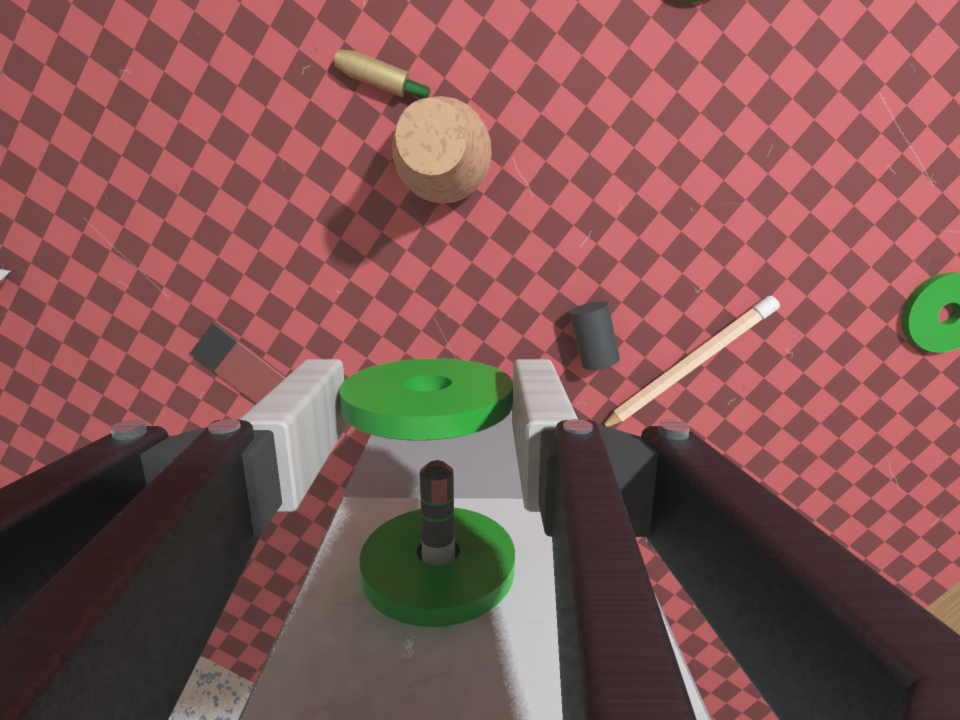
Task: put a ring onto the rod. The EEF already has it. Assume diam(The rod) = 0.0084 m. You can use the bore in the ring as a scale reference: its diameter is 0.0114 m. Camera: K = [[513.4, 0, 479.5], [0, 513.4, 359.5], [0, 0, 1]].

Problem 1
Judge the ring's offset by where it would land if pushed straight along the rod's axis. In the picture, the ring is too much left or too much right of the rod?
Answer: Too much left
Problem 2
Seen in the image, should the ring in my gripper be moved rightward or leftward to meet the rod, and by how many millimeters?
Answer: Rightward, 1.7 mm
